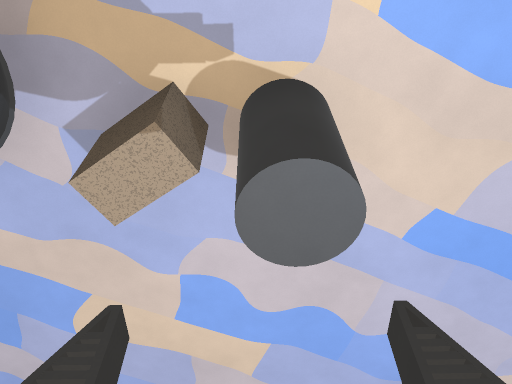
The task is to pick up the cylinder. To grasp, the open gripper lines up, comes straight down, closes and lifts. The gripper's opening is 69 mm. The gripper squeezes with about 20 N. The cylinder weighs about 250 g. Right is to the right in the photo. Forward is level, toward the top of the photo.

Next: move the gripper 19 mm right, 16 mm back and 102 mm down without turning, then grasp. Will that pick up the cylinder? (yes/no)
yes

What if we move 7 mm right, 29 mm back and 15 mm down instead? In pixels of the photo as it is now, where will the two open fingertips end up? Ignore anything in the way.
(171, 349) and (385, 346)

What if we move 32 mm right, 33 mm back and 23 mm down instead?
(250, 338) and (452, 335)

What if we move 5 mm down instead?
(130, 306) and (385, 302)

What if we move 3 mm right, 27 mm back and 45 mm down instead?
(172, 279) and (354, 277)

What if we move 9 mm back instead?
(130, 345) and (384, 341)

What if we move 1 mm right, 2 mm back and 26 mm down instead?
(151, 261) and (372, 257)
